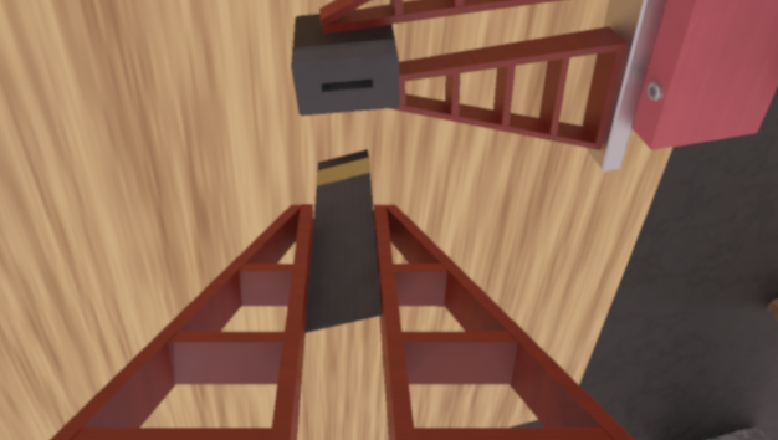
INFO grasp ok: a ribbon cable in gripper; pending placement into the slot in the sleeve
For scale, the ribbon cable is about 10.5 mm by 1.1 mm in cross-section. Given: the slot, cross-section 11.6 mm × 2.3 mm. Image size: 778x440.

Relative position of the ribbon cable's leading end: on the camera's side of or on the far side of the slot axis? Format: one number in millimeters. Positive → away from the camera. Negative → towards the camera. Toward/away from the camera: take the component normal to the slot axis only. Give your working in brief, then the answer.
Tip at (343,157), slot at (347,86)
Gap along the axis ≈ 20.8 mm
Pushed straight in, it lands at (341,99)
Its miss has a component of 13.3 px away from the camera
Scale that way ≈ 3.73 px/mm
Offset = 13.3 / 3.73 = 3.6 mm
Final answer: 3.6

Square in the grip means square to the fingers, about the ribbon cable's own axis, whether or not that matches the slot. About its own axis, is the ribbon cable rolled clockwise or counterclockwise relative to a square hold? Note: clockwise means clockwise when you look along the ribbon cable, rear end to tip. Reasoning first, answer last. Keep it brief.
Across its tip, its midline runs from (318,164) to (368,151)
Square in the fingers, that would run from (317,157) to (369,157)
So it's rolled about 17° counterclockwise
Final answer: Counterclockwise

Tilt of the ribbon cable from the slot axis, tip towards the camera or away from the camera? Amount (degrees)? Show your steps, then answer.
If it were straight, the ribbon cable would be seen about 39° from end-on
It's seen about 26° from end-on
Its rear end leans 39 - 26 = 13° towards the camera, so its tip points away from the camera
Final answer: Away, 13°

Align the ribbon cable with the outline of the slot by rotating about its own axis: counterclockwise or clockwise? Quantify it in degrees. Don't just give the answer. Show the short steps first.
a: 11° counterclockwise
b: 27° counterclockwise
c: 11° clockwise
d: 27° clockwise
Across its tip, its midline runs from (318,164) to (368,151)
Matched to the slot, that would run from (317,160) to (369,155)
So it's rolled about 11° counterclockwise
Final answer: c

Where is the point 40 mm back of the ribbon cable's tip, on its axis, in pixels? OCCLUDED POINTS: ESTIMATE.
(343,279)

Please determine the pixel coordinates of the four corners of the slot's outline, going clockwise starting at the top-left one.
(320,84), (372,79), (373,88), (321,92)

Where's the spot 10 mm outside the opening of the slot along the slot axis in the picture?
(348,112)

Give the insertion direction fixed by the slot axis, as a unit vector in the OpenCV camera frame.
[-0.03, -0.65, 0.76]

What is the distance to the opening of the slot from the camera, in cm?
13.8 cm

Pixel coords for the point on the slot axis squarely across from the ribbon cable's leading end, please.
(349,143)
